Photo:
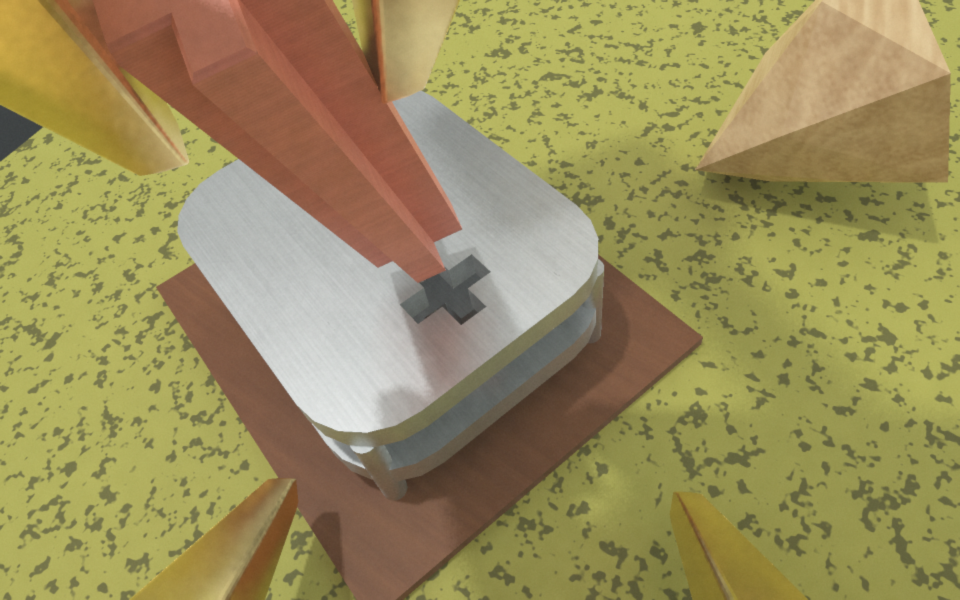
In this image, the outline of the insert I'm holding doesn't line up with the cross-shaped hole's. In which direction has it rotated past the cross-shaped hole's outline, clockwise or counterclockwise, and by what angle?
Clockwise, 19.0°.
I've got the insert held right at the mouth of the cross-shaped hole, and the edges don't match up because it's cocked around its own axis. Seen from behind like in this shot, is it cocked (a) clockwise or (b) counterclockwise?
a
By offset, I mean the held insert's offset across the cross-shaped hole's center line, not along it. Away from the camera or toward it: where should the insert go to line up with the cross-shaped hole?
Toward it
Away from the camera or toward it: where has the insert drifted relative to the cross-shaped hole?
Away from it
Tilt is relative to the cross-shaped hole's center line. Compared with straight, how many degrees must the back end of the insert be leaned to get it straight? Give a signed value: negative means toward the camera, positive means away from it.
+23.0°
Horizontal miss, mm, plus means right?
-2.7 mm
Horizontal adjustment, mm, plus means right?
2.7 mm
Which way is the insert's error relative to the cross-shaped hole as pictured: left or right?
Left
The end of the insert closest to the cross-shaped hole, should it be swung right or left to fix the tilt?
It should be swung left.
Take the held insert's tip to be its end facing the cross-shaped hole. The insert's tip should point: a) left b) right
a
